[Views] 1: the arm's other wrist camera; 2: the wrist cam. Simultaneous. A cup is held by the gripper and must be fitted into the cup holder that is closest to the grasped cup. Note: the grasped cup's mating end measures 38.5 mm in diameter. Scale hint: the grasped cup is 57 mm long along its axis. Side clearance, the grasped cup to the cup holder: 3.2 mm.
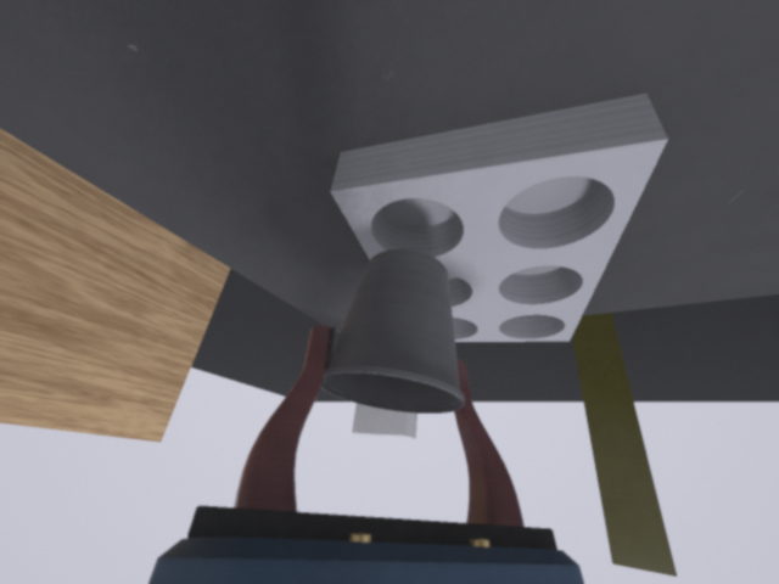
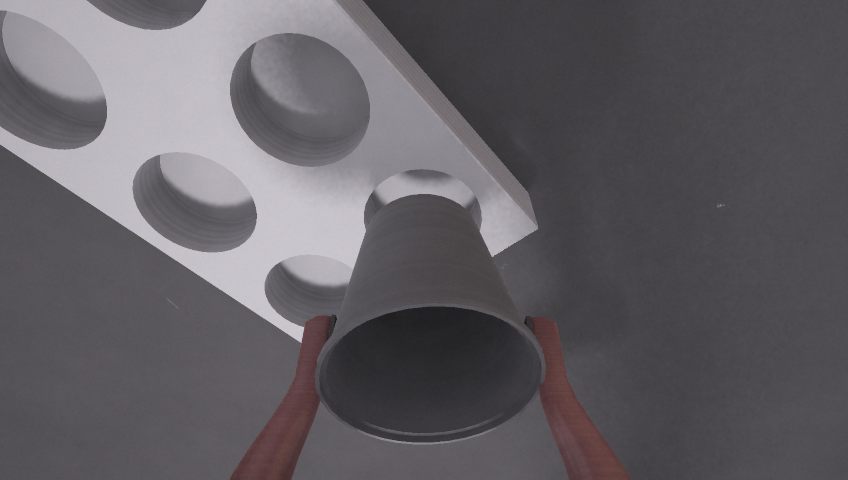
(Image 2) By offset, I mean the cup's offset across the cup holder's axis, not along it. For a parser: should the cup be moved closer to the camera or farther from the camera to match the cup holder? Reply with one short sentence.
It should be moved farther from the camera.
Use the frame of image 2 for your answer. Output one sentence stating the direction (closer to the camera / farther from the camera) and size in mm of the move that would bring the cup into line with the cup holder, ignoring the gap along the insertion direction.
Move it 6.4 mm farther from the camera.
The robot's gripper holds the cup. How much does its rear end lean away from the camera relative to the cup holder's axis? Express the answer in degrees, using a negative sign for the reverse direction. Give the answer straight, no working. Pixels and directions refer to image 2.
0
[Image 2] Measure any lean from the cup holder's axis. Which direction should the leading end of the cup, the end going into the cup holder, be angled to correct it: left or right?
right
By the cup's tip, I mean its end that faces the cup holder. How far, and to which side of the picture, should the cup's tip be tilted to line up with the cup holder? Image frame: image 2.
3° to the right
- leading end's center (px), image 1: (407, 274)
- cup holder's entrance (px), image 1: (416, 232)
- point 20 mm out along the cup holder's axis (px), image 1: (413, 266)
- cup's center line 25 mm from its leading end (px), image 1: (400, 322)
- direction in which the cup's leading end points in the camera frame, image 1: [0.15, -0.85, 0.50]
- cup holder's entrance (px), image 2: (422, 221)
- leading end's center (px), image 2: (422, 241)
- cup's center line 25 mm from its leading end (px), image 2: (425, 294)
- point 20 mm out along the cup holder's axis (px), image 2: (421, 254)
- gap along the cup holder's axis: 2.11 cm
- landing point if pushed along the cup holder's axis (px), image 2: (423, 207)
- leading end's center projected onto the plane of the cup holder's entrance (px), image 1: (410, 239)
